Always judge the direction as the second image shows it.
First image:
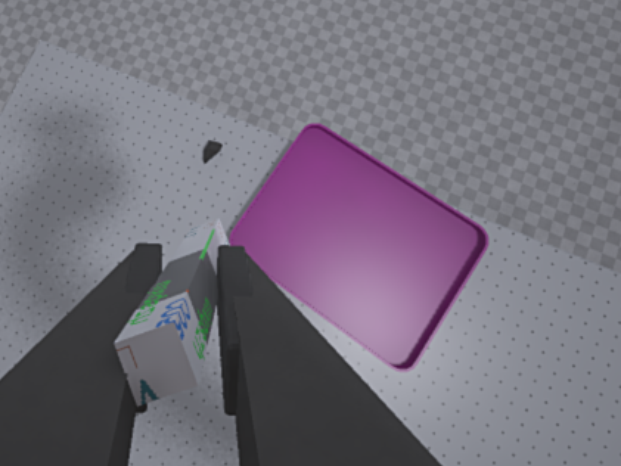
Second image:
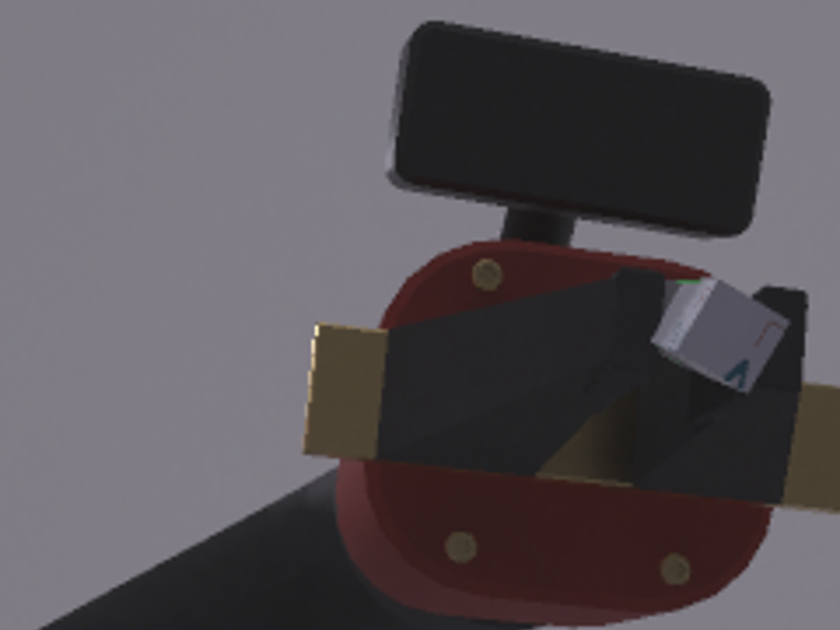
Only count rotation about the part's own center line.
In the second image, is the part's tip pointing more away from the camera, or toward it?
Toward
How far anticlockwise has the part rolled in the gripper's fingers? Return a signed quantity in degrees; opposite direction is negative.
-23
